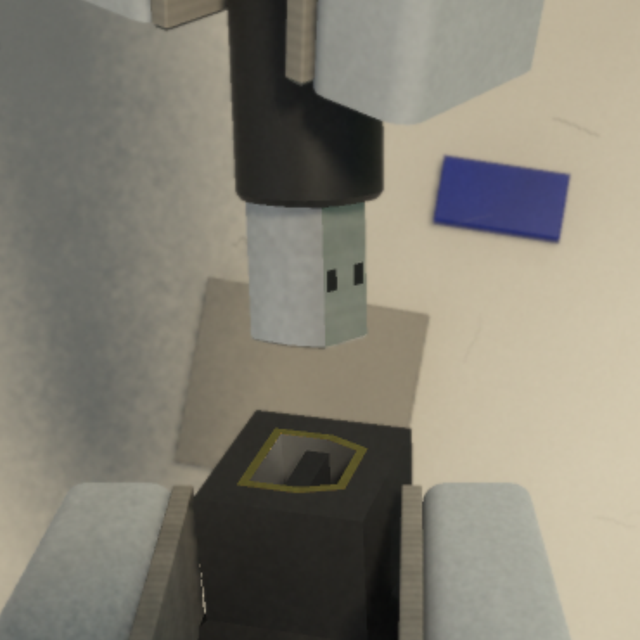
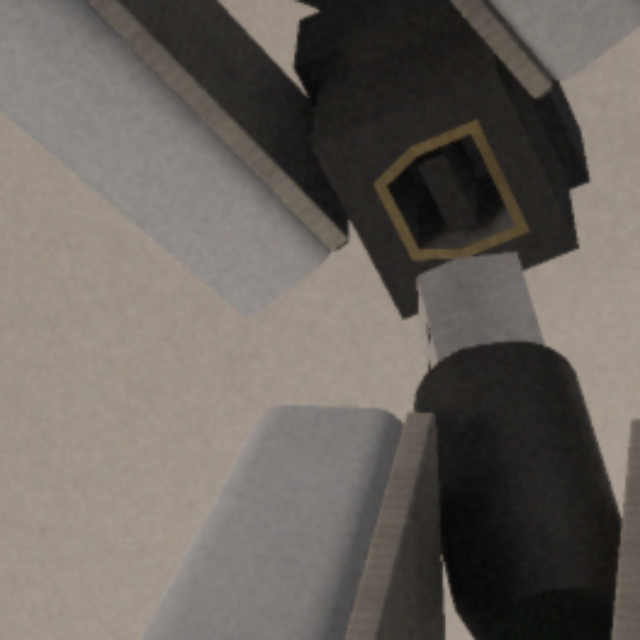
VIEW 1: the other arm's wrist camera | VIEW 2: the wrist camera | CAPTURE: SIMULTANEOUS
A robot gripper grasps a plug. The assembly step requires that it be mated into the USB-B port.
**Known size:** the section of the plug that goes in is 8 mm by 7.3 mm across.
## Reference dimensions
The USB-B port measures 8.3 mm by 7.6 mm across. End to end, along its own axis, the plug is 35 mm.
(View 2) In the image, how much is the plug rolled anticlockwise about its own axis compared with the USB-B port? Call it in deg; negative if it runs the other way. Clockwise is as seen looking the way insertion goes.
-22
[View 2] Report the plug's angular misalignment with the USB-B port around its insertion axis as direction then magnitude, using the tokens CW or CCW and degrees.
CW 22
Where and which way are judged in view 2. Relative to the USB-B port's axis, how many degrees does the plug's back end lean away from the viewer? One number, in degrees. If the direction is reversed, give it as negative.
+11
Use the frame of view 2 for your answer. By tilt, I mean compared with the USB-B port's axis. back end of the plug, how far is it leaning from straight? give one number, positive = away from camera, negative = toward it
+11°
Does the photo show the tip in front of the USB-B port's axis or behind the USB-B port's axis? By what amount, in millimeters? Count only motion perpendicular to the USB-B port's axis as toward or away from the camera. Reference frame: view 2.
3.3 mm behind
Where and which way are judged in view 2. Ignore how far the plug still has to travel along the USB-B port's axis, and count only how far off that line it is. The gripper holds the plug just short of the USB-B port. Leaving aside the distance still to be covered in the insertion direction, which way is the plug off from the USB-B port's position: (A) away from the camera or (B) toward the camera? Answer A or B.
A
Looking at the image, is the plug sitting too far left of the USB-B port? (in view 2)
No
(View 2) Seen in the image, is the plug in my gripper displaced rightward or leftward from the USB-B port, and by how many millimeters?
Rightward, 1.1 mm
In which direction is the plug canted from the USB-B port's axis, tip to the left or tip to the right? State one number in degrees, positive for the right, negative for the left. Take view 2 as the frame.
-7
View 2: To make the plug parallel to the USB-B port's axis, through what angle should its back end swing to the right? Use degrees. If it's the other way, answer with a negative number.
-7
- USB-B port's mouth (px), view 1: (306, 462)
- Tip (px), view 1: (314, 337)
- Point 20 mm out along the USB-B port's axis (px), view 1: (292, 251)
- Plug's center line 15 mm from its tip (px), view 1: (309, 160)
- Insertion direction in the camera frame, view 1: [0.02, 0.83, 0.55]
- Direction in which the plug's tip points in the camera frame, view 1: [0.00, 0.94, 0.35]
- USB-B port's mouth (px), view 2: (448, 199)
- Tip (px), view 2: (467, 299)
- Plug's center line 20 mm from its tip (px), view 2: (515, 480)
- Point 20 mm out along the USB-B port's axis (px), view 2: (453, 319)
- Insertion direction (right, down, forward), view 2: [-0.11, -0.54, 0.83]
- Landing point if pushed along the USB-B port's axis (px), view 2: (464, 237)
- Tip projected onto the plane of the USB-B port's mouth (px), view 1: (320, 443)
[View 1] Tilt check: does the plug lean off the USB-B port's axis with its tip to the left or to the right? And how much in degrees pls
2° left
